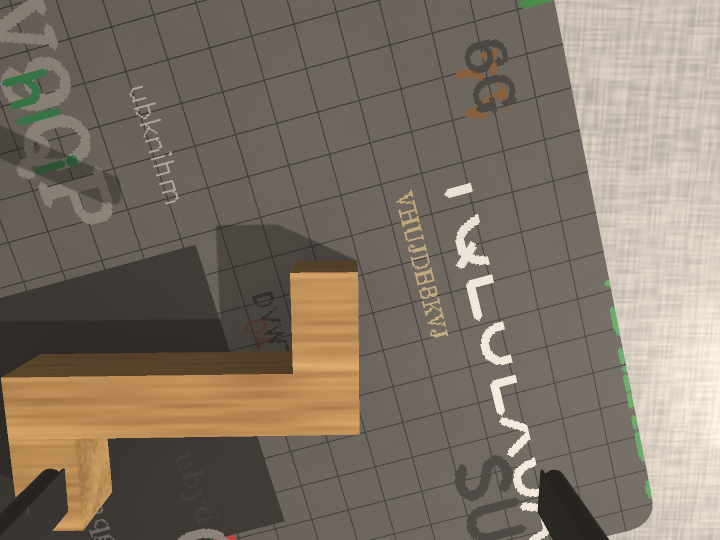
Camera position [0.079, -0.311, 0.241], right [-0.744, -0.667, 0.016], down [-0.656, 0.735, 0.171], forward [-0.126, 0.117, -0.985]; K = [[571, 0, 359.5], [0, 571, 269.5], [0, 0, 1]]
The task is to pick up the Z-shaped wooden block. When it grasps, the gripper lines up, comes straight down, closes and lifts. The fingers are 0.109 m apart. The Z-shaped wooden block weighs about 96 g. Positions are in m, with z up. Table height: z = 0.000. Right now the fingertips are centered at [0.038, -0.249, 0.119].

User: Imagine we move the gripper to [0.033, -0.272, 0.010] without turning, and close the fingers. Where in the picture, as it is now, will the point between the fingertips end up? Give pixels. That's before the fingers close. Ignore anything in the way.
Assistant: [369, 316]

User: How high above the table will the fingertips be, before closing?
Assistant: 0.010 m

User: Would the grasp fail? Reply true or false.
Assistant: false
